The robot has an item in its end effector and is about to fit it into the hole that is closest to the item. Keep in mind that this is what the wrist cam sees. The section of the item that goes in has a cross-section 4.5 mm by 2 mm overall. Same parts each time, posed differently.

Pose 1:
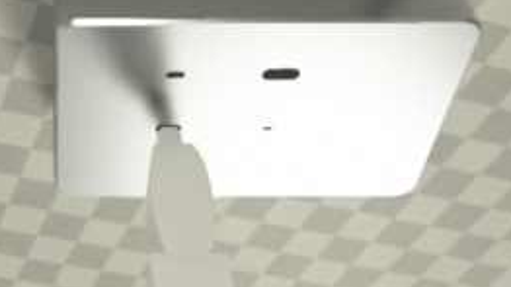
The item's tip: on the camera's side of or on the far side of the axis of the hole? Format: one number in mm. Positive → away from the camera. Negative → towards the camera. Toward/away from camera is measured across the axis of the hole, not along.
0.0

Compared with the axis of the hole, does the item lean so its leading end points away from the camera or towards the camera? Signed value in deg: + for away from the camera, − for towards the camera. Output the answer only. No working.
0

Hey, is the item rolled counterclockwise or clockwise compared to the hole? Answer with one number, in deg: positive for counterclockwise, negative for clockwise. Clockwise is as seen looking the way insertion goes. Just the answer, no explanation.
0
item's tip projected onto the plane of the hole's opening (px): [168, 129]
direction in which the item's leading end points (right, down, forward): [-0.01, -0.72, 0.69]

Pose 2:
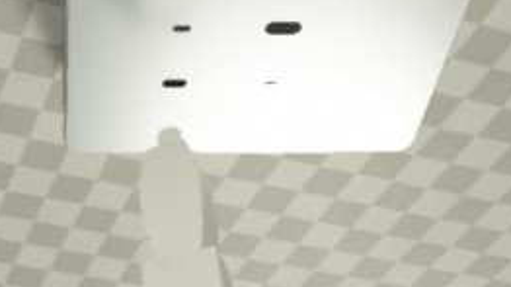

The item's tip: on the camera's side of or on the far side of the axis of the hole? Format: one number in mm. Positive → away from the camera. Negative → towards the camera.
+1.0

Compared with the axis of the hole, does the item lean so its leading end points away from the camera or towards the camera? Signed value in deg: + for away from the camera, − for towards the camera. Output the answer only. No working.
0

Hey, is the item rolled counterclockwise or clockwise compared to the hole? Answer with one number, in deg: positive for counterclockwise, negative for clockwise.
+23
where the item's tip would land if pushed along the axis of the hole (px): [163, 88]
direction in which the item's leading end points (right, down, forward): [-0.01, -0.72, 0.69]

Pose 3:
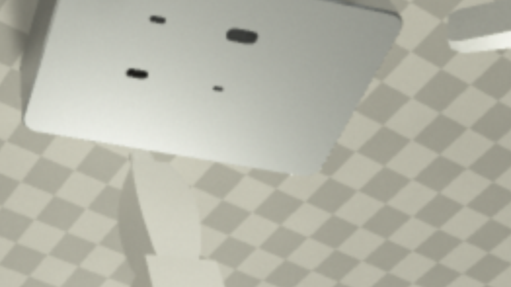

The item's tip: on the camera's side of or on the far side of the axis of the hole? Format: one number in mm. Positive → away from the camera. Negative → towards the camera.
-1.6

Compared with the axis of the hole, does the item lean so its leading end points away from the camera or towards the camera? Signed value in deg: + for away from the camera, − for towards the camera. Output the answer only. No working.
-1

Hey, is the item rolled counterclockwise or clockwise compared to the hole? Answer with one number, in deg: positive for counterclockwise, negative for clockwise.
+1
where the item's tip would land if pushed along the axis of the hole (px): [124, 69]
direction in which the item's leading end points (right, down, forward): [-0.10, -0.63, 0.77]
